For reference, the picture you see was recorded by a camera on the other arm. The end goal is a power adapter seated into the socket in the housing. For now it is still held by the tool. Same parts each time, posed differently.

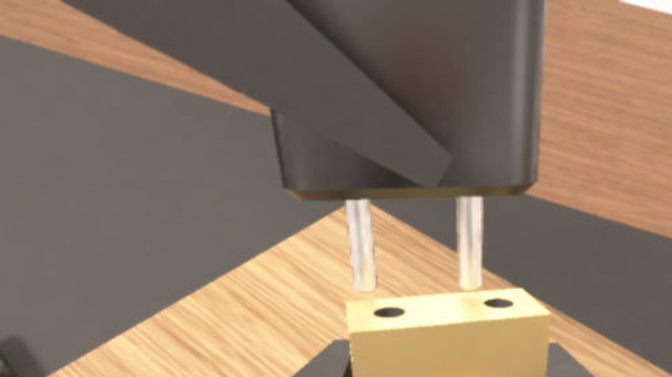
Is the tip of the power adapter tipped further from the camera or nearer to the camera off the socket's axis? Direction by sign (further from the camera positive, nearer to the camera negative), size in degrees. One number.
2

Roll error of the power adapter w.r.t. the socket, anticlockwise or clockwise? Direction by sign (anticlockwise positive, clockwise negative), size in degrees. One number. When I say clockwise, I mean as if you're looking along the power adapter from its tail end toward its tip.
-12

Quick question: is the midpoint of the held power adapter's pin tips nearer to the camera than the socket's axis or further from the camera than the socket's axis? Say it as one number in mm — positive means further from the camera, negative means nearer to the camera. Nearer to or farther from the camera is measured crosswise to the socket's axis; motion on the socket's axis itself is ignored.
8

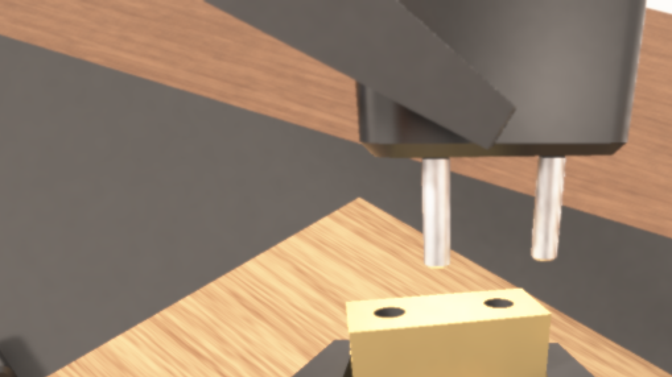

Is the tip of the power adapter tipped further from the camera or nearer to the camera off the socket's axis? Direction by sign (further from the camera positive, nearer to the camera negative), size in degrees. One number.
0

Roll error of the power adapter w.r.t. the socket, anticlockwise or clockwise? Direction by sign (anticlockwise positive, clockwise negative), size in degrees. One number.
1

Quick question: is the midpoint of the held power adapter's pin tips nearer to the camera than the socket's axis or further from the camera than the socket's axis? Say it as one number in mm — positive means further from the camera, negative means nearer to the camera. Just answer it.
3

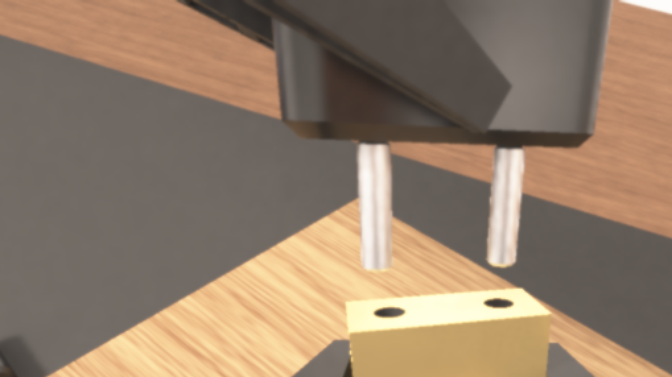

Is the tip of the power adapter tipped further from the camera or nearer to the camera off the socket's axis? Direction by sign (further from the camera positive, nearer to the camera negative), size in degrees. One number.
-1

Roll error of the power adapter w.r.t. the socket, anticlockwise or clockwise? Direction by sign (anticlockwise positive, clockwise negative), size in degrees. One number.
3

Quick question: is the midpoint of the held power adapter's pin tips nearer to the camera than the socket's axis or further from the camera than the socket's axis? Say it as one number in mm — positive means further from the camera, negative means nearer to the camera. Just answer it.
-7

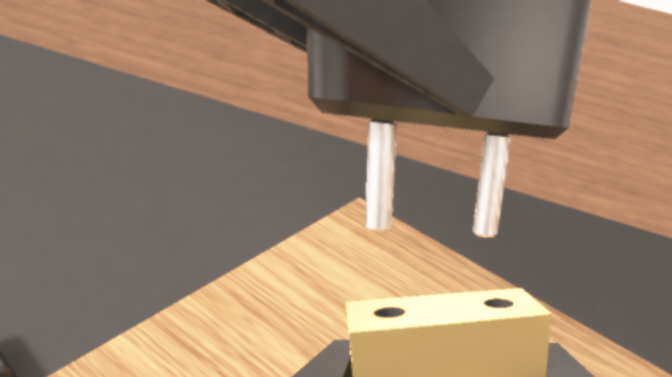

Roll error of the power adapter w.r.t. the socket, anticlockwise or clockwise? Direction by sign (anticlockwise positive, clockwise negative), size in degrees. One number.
0

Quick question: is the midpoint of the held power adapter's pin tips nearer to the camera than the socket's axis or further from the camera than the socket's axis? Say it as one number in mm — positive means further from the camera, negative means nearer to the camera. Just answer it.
8

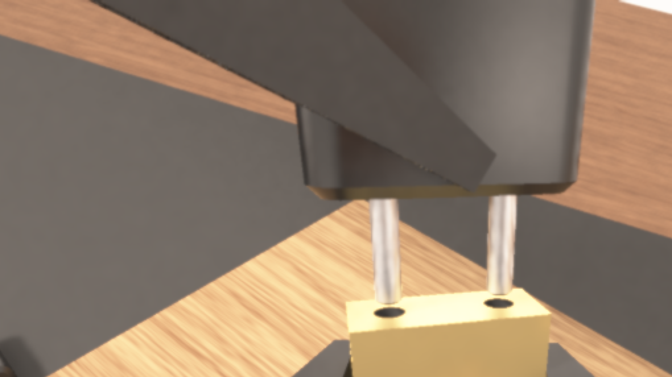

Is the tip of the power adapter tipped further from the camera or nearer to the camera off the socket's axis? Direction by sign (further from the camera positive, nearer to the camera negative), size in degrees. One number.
0

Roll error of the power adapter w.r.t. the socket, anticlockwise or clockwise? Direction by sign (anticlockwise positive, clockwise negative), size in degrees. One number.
0

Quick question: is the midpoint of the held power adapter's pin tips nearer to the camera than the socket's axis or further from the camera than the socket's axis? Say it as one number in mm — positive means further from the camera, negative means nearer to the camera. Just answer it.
0

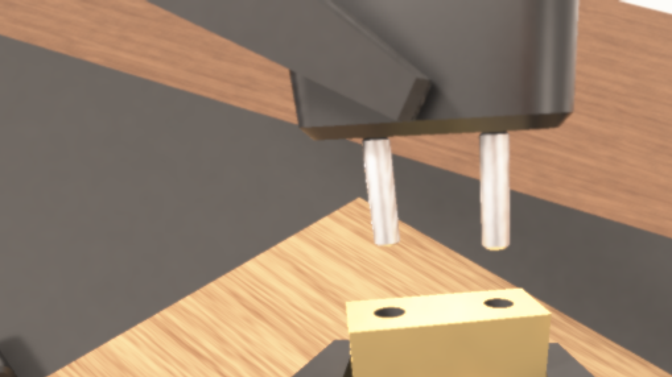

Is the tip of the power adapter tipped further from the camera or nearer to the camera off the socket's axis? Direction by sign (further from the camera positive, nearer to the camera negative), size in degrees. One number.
1

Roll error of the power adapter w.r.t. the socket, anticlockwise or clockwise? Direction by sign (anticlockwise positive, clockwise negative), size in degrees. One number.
-32

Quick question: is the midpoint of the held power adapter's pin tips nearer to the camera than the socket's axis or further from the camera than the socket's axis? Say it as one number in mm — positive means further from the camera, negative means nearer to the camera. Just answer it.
2

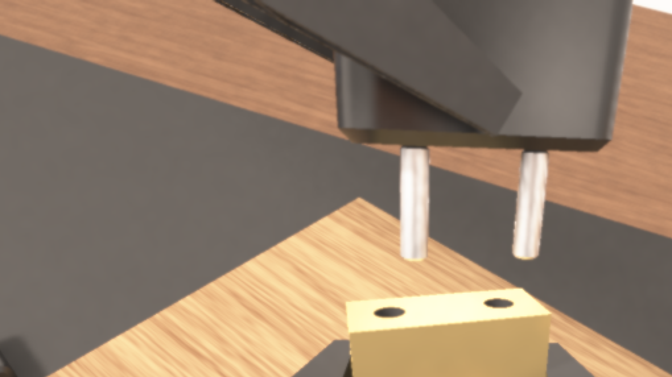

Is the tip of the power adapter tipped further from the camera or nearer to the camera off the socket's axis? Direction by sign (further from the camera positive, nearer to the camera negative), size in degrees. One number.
-1

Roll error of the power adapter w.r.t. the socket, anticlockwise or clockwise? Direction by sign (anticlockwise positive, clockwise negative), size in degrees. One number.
-1

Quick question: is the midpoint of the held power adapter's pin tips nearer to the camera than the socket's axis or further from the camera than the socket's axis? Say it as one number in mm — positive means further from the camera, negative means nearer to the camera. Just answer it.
1

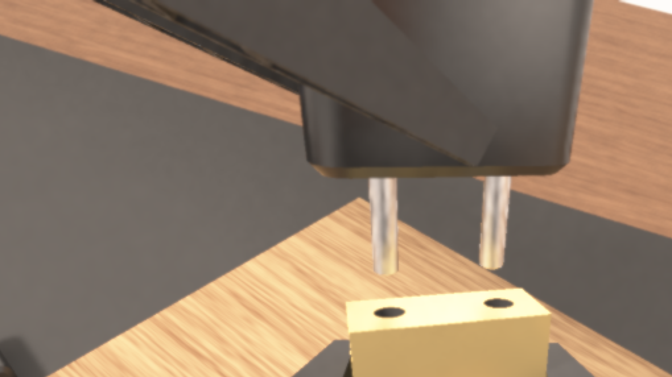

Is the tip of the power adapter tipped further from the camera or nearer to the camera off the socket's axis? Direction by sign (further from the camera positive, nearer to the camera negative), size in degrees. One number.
6

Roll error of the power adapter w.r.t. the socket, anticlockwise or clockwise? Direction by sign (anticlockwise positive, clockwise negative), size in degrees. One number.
0

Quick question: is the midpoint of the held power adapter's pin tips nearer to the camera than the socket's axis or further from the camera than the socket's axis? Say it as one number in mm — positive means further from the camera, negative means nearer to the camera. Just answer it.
6
